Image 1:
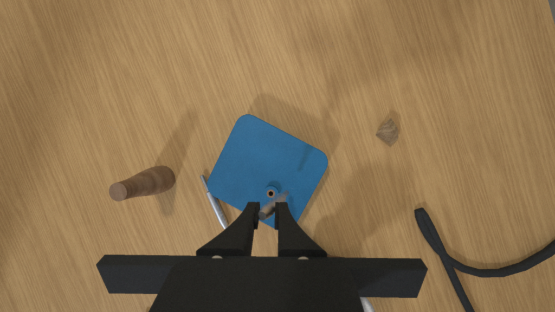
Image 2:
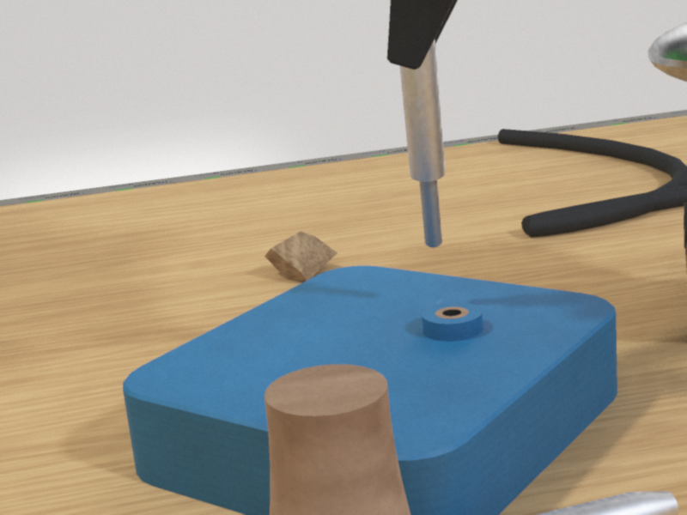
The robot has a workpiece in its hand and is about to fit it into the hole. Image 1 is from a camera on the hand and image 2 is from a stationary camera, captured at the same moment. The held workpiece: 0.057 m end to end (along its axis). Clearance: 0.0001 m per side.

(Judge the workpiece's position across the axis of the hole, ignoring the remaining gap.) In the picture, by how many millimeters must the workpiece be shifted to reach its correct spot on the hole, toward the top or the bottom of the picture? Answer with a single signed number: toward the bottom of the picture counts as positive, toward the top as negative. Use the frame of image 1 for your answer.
+4 mm
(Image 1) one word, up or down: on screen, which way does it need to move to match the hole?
down
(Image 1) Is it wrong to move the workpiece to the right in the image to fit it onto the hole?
Yes
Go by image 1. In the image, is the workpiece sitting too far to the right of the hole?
Yes
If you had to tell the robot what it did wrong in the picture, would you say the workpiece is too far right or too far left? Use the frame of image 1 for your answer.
I'd say it's too far right.
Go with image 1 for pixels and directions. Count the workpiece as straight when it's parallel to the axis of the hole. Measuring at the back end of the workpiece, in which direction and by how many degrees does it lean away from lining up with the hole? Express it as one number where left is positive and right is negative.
+12.2°
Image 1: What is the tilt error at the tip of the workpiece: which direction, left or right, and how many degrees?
Right, 12.2°
